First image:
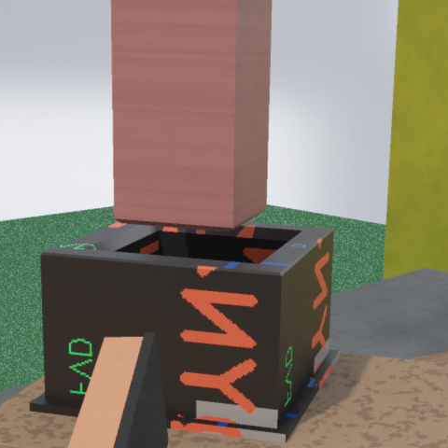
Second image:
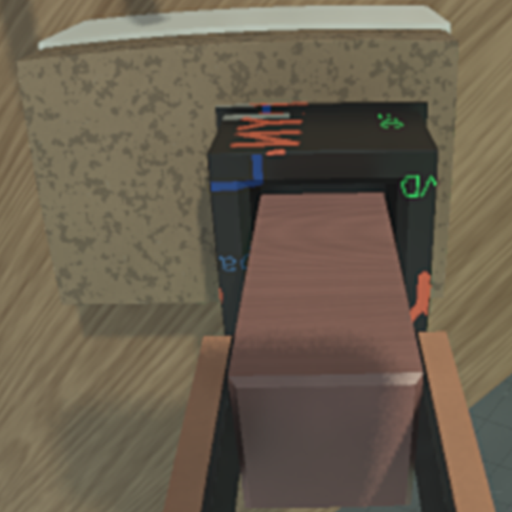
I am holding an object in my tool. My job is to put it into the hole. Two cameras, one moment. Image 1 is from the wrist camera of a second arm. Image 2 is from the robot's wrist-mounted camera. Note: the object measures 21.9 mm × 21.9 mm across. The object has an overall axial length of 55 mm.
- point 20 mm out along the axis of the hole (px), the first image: (201, 133)
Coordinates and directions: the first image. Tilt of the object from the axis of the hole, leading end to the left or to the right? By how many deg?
0 degrees
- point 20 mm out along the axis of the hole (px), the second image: (325, 309)
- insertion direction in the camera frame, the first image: [-0.04, 0.97, 0.23]
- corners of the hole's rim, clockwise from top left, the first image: (98, 247), (158, 221), (291, 231), (251, 260)
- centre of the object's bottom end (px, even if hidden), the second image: (323, 246)
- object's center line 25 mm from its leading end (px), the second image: (324, 317)
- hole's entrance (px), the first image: (200, 239)
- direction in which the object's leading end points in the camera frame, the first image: [-0.04, 0.97, 0.23]
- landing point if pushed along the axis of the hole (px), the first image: (193, 243)
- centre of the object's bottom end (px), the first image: (193, 218)
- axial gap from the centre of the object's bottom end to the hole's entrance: 4.8 mm
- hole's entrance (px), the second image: (324, 255)
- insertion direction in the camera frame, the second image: [-0.01, -0.50, 0.87]
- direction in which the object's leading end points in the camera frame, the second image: [-0.01, -0.50, 0.87]
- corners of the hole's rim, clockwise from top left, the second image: (247, 190), (399, 187), (394, 316), (257, 318)
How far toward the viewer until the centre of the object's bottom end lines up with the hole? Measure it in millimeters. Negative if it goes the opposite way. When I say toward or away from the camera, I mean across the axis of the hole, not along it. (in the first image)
-4.3
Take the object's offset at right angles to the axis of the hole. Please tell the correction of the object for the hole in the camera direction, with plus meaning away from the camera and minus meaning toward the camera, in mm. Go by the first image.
+4.3 mm
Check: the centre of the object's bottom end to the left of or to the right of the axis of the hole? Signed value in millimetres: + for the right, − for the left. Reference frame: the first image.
-1.3
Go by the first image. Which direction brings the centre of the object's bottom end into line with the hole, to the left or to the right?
right
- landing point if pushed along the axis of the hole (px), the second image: (322, 235)
